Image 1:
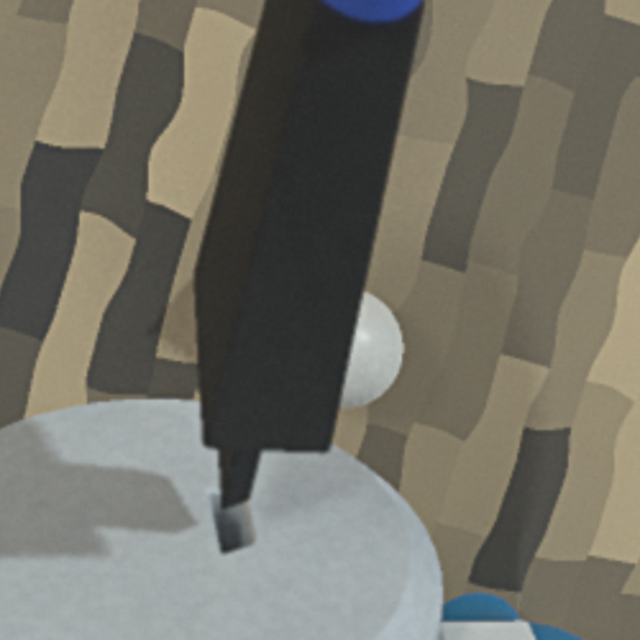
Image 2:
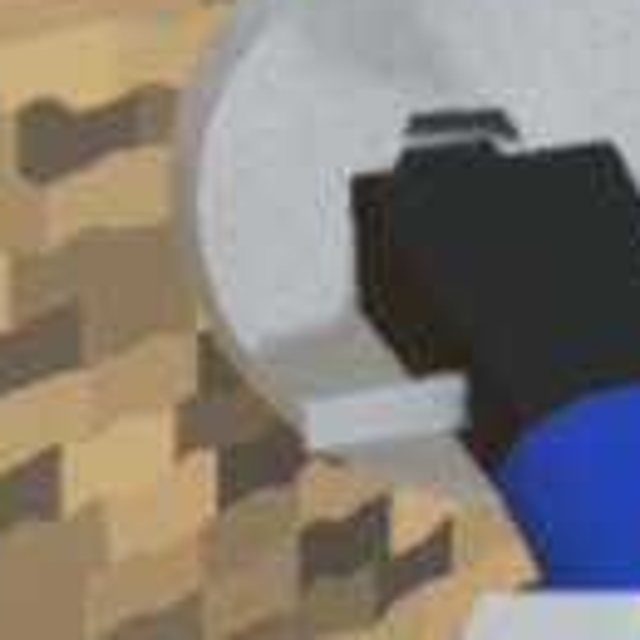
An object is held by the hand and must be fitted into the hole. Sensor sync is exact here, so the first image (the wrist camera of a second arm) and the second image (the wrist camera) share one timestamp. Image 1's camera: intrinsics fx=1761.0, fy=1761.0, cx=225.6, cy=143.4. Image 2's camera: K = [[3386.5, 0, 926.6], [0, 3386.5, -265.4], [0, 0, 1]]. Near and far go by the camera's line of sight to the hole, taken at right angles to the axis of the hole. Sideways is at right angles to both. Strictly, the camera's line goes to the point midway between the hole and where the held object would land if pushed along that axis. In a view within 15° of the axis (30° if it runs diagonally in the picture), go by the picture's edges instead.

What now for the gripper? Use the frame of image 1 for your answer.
Tilt the object's tail end 7° left and 20° away from the camera, pivoting on its tip. Turn it 3° counterclockwise, as seen from its tail end. Then slide it straight in.
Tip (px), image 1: [232, 469]
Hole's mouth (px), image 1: [231, 518]
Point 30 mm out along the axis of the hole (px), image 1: [239, 78]
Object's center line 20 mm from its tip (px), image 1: [283, 257]
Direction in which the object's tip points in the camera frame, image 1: [-0.13, 0.71, 0.70]
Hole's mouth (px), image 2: [457, 131]
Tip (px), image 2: [446, 159]
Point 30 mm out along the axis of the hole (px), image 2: [341, 400]
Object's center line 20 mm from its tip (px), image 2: [525, 285]
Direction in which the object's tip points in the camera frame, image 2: [-0.32, -0.17, 0.93]
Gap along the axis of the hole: 4 mm
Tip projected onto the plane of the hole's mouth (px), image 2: [458, 130]
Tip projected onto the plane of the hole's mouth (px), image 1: [231, 519]
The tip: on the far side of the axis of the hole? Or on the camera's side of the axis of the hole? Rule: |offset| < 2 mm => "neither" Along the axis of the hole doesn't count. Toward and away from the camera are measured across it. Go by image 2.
neither
